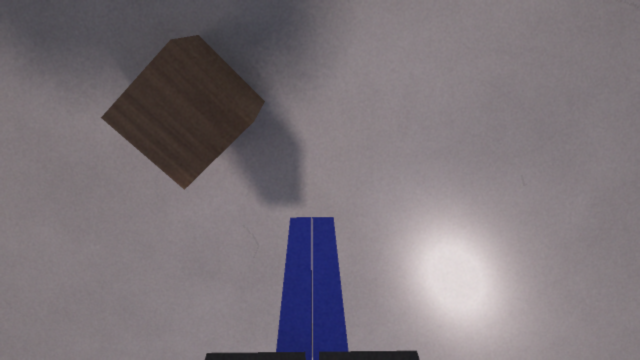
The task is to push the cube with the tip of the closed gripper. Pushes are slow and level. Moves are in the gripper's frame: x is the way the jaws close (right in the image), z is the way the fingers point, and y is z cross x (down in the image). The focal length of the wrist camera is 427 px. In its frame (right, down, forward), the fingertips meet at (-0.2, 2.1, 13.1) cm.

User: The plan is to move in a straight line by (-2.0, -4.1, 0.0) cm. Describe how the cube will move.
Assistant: It slides, and turns counterclockwise by about 35° (seen from above).

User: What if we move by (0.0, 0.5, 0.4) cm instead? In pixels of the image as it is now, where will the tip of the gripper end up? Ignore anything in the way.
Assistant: (310, 257)
